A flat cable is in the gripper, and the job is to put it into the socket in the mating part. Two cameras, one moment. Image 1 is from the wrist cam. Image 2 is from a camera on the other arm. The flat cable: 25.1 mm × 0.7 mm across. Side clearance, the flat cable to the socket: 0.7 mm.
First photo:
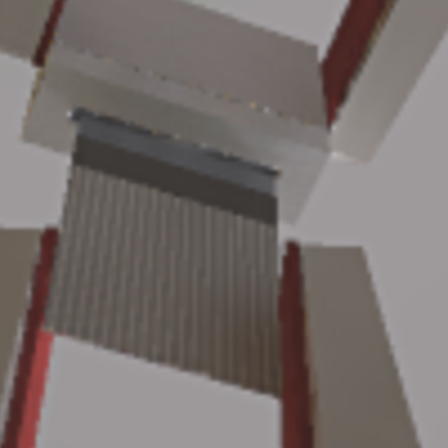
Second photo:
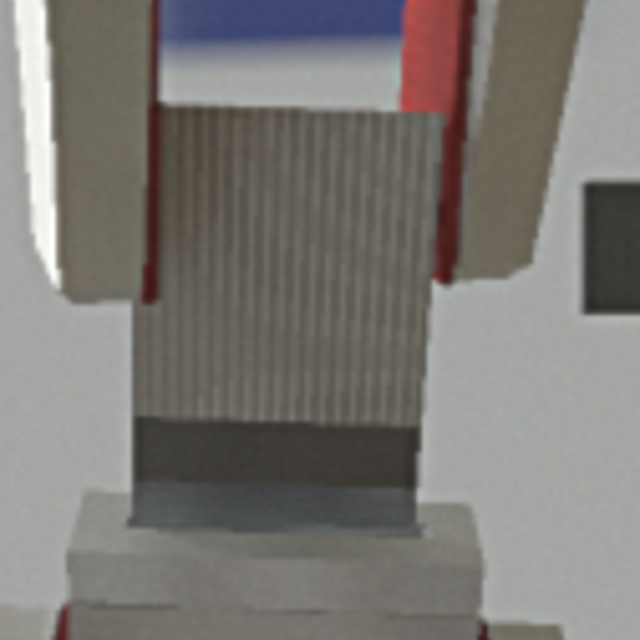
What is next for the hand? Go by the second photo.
It's lined up and straight, so slide it straight in.
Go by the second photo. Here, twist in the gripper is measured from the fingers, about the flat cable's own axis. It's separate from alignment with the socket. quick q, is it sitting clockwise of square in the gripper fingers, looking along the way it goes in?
yes
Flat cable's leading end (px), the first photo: (178, 148)
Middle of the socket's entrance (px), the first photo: (175, 147)
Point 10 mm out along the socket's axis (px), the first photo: (172, 195)
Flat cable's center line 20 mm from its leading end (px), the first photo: (172, 252)
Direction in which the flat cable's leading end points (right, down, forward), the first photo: [0.00, -0.46, 0.89]
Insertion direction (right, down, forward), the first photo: [0.00, -0.46, 0.89]
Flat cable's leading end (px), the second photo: (274, 523)
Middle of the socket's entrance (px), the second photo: (277, 526)
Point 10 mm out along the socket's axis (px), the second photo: (281, 424)
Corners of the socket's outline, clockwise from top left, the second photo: (131, 516), (423, 526), (425, 537), (128, 526)
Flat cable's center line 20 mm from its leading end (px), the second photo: (281, 312)
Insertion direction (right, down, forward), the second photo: [-0.04, 0.93, 0.37]
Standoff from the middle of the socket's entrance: 0 mm
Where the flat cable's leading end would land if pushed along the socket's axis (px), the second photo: (274, 527)
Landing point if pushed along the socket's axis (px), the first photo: (178, 147)
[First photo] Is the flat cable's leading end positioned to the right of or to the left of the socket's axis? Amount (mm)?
0 mm
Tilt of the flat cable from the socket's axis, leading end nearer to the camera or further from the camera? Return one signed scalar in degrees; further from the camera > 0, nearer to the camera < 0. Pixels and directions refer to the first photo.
0
